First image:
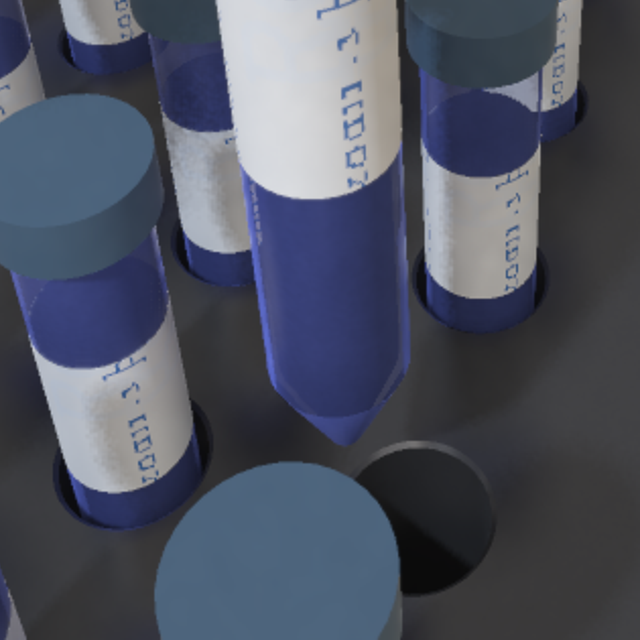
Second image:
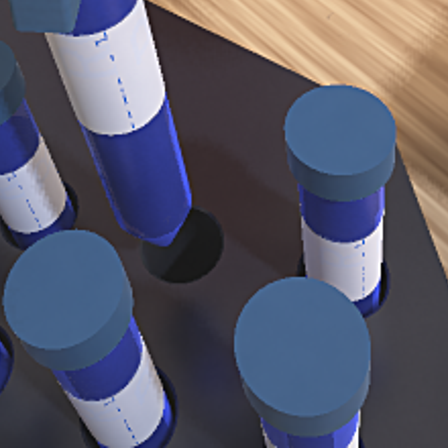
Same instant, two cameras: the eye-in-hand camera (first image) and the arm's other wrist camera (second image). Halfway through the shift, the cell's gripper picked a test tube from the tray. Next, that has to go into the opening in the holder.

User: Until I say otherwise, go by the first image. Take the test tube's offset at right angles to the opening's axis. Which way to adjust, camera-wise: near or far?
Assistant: Near.
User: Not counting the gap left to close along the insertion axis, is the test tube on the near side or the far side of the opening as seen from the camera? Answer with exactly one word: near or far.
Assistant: far
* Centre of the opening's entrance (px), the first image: (415, 515)
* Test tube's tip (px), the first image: (346, 430)
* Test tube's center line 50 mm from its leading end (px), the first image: (315, 88)
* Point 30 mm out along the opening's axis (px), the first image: (408, 348)
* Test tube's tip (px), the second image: (163, 238)
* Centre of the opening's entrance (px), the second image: (181, 242)
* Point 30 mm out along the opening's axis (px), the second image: (158, 162)
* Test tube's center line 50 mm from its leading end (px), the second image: (111, 72)
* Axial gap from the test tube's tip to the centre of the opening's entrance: 15 mm
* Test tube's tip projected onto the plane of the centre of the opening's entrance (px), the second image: (175, 274)
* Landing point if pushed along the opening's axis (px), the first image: (353, 508)
